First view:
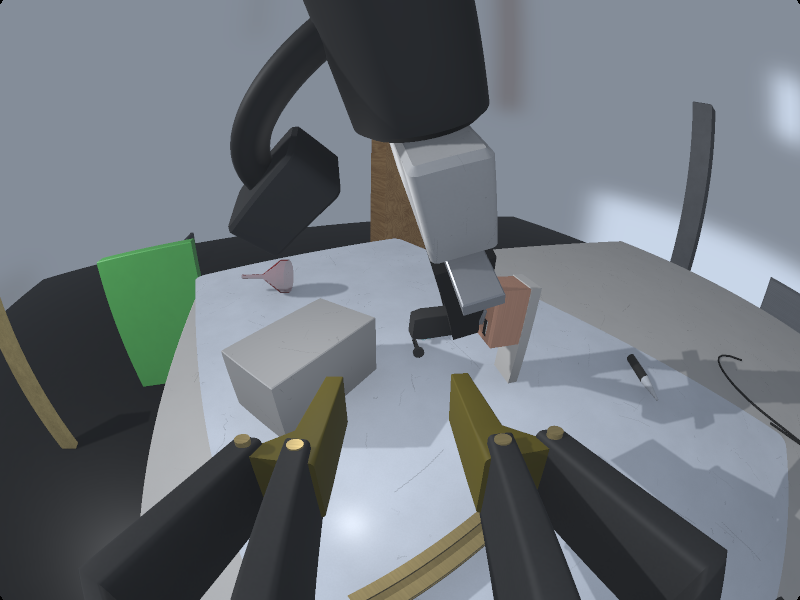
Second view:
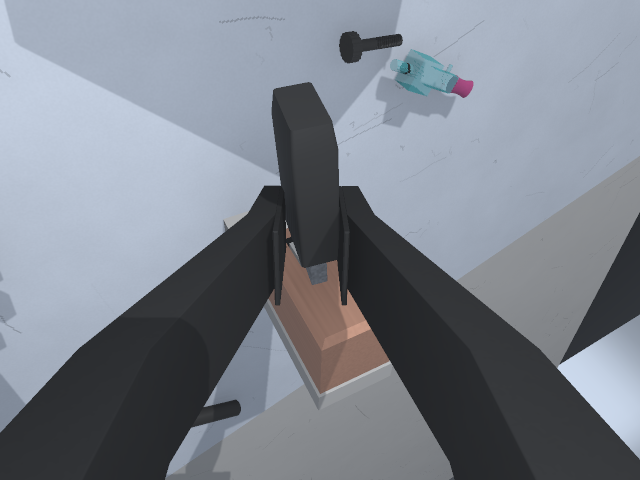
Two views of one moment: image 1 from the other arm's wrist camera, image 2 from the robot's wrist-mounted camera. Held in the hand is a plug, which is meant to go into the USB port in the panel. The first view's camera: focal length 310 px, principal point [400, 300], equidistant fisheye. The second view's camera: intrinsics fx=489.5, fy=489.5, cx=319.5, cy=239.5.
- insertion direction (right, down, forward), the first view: [0.98, -0.07, 0.20]
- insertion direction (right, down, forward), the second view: [-0.02, 0.69, 0.73]
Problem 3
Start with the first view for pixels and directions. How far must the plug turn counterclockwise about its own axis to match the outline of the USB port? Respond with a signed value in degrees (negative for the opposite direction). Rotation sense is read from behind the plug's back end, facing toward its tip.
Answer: 10.7
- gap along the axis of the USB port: 3 mm
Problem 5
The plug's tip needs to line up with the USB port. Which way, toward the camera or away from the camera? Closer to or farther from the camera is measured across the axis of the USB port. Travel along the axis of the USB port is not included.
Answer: away
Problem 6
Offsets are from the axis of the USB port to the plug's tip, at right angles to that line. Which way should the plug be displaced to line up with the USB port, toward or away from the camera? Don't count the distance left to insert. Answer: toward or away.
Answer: away
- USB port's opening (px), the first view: [485, 327]
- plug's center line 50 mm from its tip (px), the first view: [414, 324]
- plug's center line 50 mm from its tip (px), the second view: [302, 113]
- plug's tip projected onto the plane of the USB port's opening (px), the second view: [313, 274]
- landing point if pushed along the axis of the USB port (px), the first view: [487, 315]
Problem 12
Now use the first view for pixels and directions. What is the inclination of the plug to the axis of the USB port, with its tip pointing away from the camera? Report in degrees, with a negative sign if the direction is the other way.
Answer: 2.9
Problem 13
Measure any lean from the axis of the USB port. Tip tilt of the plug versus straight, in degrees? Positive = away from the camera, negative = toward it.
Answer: +2.9°
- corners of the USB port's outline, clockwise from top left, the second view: [284, 239], [299, 233], [318, 261], [302, 267]
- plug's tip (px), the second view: [313, 267]
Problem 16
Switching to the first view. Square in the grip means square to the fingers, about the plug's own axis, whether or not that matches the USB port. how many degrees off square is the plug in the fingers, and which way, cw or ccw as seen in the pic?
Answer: 15.8° ccw
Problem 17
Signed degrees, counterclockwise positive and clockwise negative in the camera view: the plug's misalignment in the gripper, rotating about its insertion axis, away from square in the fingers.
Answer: 15.8°
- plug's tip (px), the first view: [483, 315]
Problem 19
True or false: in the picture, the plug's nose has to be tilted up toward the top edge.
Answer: False
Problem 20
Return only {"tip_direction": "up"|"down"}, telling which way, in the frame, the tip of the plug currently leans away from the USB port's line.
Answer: {"tip_direction": "up"}
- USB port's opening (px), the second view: [300, 250]
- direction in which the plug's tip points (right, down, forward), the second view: [0.04, 0.67, 0.74]
